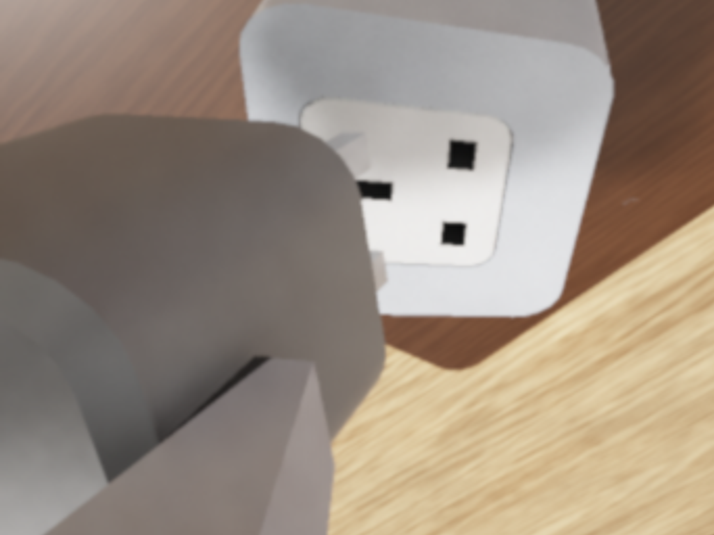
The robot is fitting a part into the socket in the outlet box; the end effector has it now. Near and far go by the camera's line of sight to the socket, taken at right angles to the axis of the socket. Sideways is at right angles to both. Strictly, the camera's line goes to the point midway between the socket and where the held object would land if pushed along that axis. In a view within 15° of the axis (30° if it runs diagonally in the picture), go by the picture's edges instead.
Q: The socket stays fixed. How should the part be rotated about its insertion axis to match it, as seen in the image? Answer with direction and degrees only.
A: clockwise 14 degrees

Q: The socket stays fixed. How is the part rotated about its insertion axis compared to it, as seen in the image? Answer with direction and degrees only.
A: counterclockwise 14 degrees

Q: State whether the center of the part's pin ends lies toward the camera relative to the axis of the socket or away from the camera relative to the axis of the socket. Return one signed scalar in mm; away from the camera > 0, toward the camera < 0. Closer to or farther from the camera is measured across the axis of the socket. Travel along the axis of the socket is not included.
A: -4

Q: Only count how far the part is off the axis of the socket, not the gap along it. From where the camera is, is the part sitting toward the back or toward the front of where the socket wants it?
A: front

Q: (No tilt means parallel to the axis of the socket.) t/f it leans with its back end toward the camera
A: true
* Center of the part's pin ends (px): (316, 205)
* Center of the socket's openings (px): (408, 193)
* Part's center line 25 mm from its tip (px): (204, 283)
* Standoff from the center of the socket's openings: 12 mm
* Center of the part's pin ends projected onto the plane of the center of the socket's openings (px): (331, 162)
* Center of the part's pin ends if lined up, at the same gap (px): (400, 235)
